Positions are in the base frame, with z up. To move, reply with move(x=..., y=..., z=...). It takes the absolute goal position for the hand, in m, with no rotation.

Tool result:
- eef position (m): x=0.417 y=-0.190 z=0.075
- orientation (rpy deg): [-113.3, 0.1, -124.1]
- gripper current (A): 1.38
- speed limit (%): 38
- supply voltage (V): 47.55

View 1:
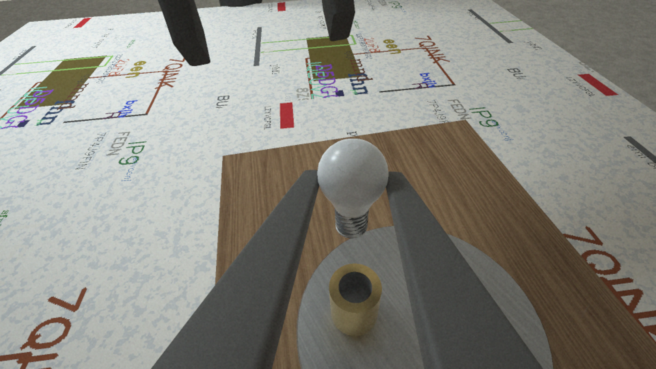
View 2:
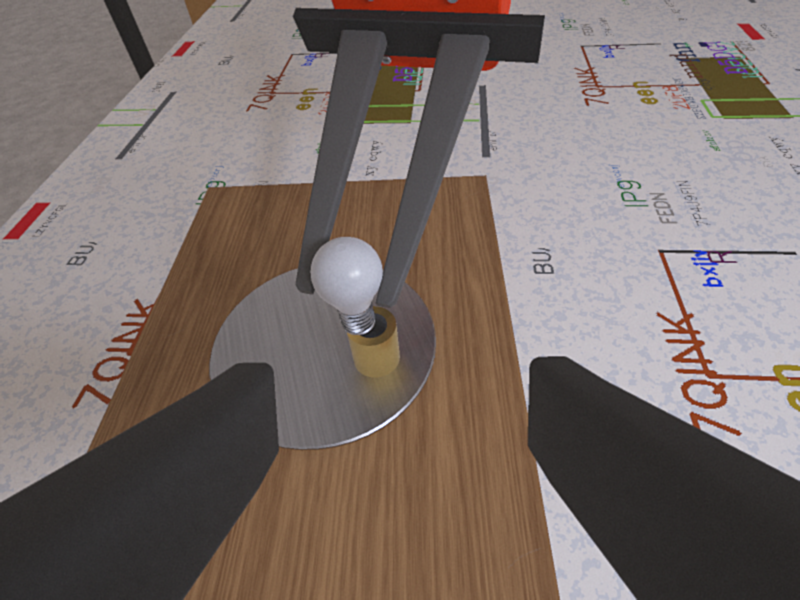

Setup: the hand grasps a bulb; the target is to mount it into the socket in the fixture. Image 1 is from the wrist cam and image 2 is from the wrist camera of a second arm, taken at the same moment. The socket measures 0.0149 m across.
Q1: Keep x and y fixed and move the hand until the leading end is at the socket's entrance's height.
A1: move(x=0.417, y=-0.190, z=0.052)

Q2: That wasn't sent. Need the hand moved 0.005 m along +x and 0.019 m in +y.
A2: move(x=0.422, y=-0.171, z=0.075)

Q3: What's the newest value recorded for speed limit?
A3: 38%
